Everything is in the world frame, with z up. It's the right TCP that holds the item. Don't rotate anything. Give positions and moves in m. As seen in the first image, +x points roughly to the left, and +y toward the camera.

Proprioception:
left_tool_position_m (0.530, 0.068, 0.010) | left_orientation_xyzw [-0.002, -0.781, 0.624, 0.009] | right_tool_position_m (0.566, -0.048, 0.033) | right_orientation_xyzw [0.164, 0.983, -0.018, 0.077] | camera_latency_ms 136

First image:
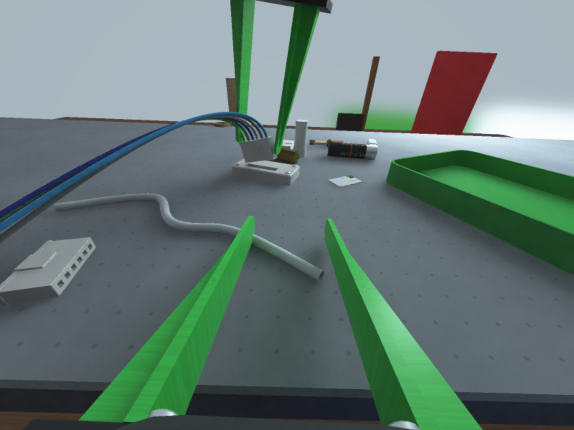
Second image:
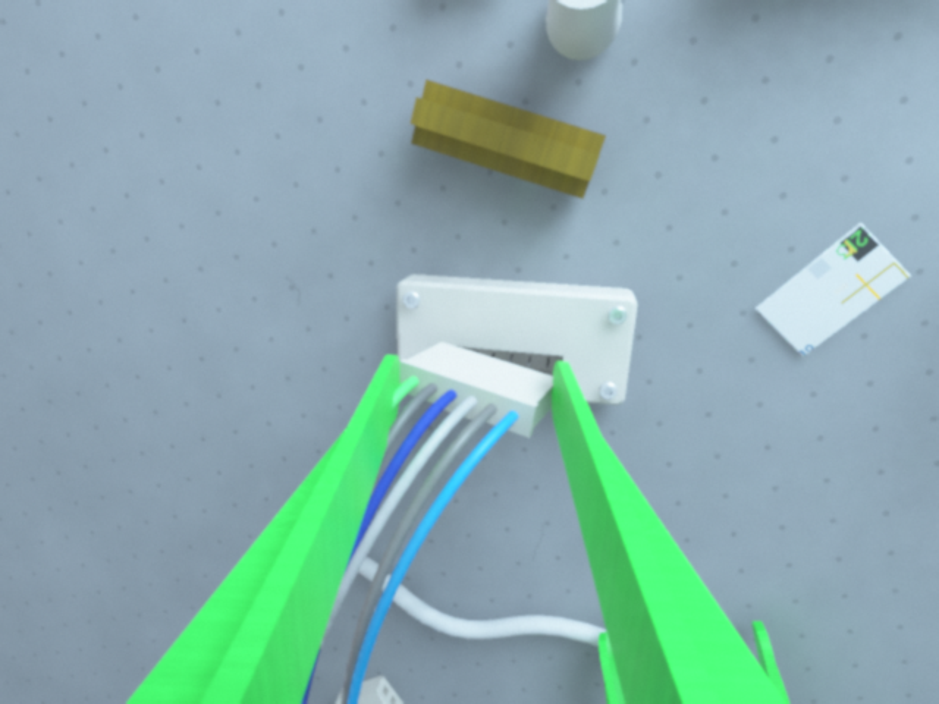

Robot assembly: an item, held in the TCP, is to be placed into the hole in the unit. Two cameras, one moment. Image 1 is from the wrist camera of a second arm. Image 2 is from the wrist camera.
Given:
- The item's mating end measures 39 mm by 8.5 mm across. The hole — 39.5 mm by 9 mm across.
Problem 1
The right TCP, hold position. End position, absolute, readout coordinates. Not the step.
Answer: (0.566, -0.048, 0.033)
